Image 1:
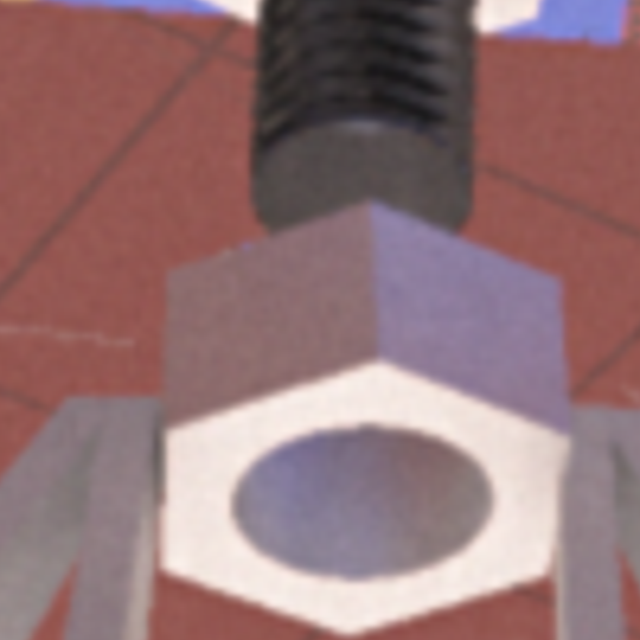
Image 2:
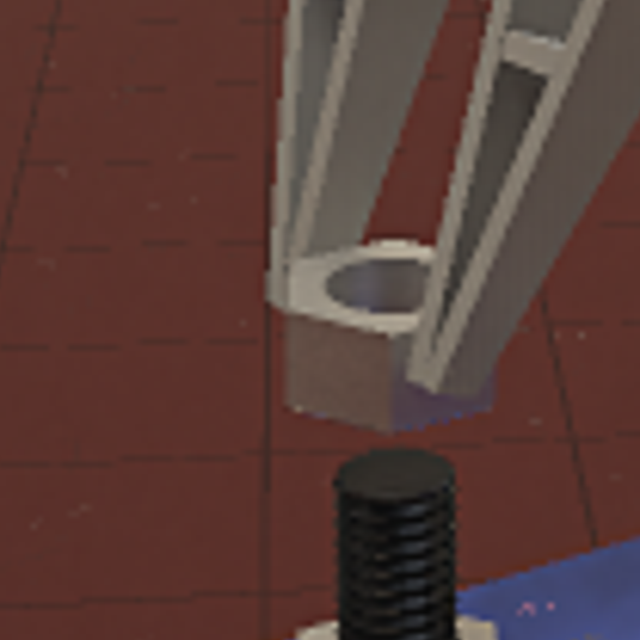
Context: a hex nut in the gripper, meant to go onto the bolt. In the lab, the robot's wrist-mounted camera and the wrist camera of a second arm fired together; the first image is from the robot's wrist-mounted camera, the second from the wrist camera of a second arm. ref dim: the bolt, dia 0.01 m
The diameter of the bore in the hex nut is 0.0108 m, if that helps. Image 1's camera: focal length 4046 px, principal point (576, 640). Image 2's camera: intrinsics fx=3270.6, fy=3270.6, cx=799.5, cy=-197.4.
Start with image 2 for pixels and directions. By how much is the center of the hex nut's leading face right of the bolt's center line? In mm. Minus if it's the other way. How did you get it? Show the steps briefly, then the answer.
Leading end at (390, 384), bolt at (395, 470)
Gap along the axis ≈ 7.4 mm
Pushed straight on, it lands at (392, 471)
Its miss has a component of 3.1 px left
Scale that way ≈ 12.64 px/mm
Offset = 3.1 / 12.64 = 0.2 mm
Answer: -0.2

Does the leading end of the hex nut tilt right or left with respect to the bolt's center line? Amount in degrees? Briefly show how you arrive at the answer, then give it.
Leading end at (390, 384)
10 mm back along its center line: (393, 267)
If it were straight, that would be at (389, 265)
The difference has a component of 3.9 px right
At about 12.84 px/mm, that's 3.9 / 12.84 = 0.3 mm
Its back end leans asin(0.3 / 10) = 2° that way, so its leading end points left
Answer: left, 2 deg
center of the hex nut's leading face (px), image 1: (356, 341)
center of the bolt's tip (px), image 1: (361, 201)
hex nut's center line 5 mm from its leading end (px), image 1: (360, 436)
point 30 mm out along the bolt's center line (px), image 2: (390, 111)
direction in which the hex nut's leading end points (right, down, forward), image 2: [-0.05, 0.96, 0.26]
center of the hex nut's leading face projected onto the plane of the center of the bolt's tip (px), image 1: (361, 205)

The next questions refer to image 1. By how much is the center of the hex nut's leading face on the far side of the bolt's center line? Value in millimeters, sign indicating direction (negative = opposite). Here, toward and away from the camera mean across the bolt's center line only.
0.3
